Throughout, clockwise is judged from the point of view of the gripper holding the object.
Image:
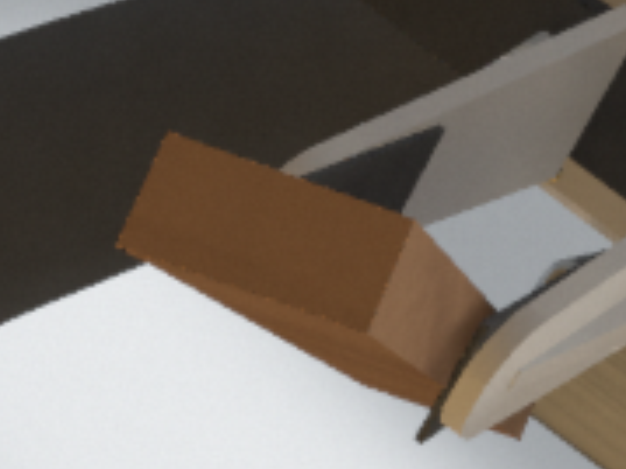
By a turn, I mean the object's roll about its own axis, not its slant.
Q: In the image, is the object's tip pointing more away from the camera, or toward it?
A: toward
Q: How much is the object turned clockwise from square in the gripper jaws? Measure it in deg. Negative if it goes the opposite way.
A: 18
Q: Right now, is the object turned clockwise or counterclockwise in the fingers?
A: clockwise
